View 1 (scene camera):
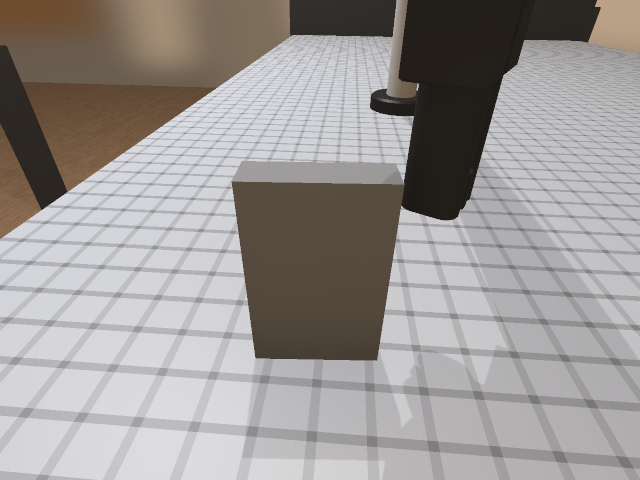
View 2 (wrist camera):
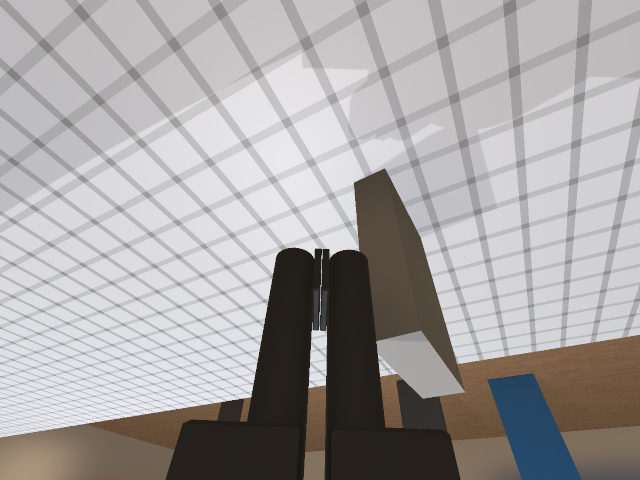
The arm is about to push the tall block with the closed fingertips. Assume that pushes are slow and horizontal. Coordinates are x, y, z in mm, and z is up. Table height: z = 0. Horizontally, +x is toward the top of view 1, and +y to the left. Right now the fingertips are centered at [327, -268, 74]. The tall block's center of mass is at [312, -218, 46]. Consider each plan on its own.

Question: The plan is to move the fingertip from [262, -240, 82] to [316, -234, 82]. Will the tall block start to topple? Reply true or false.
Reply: true

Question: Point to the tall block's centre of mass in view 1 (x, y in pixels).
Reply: [317, 272]

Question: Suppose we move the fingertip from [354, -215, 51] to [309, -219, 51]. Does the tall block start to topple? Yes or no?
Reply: Yes

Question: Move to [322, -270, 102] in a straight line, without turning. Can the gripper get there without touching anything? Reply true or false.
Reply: true

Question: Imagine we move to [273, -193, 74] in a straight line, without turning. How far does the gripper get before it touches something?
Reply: About 6 mm
